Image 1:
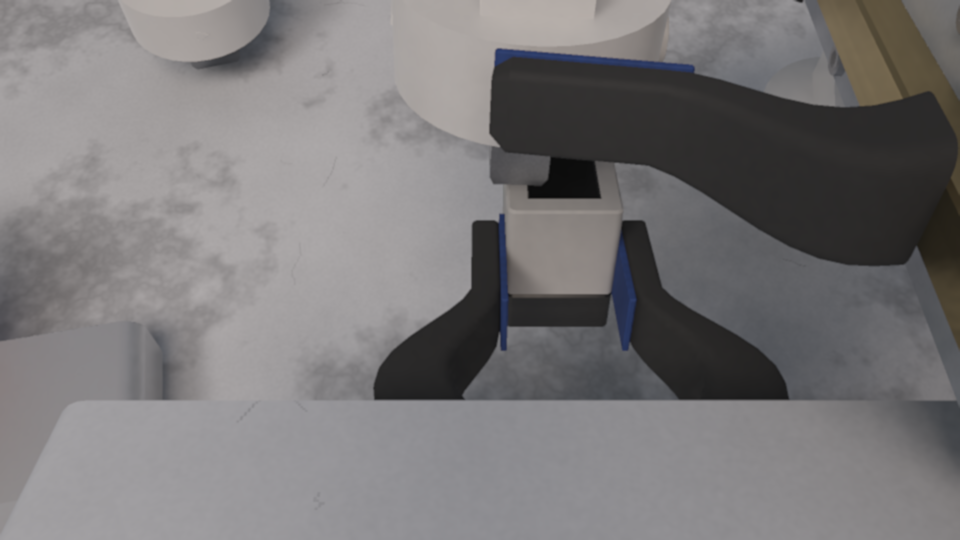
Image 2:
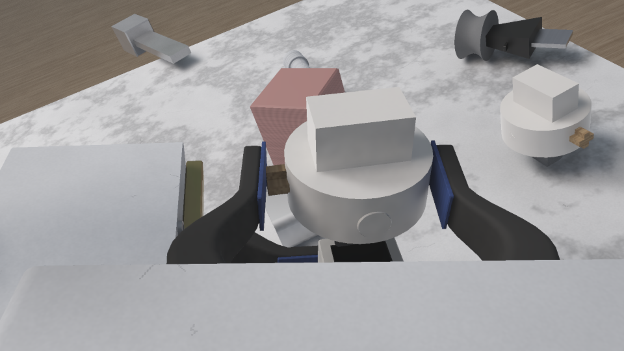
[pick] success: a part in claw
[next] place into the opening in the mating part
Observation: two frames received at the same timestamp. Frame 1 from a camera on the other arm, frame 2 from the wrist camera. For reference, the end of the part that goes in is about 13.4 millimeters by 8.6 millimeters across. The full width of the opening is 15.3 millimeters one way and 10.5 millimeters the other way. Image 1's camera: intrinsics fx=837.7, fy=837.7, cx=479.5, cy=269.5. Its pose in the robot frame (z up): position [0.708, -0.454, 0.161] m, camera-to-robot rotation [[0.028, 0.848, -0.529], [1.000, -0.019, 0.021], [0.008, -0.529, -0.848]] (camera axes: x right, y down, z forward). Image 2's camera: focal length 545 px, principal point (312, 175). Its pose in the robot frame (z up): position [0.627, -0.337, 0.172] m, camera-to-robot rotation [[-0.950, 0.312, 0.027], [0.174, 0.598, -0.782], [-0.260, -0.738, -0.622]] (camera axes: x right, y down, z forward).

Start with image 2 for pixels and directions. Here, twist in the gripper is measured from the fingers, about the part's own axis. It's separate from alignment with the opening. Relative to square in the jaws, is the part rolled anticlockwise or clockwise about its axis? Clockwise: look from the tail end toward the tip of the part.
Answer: Anticlockwise
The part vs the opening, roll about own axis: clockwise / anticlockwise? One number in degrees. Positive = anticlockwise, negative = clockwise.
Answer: +1
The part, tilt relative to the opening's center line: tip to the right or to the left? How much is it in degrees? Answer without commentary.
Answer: 1° right
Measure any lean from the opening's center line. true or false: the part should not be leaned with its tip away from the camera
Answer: true
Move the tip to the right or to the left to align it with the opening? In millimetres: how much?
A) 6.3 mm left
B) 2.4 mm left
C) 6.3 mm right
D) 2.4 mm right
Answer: D
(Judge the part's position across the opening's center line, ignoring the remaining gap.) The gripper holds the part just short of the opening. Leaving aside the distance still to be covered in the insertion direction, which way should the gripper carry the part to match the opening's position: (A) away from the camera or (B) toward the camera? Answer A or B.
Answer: B
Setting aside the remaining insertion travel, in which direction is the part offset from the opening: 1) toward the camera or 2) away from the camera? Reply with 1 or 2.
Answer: 2
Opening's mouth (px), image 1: (560, 168)
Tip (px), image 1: (515, 161)
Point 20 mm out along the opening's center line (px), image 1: (570, 51)
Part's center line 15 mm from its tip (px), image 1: (522, 77)
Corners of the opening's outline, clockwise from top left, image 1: (525, 140), (589, 140), (599, 197), (529, 197)
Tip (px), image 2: (355, 234)
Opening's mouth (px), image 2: (361, 256)
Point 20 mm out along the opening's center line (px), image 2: (366, 200)
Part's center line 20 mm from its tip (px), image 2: (356, 181)
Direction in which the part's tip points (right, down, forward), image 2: [0.03, 0.77, 0.64]
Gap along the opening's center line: 1.5 mm
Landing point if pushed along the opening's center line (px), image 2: (354, 238)
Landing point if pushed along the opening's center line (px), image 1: (515, 169)
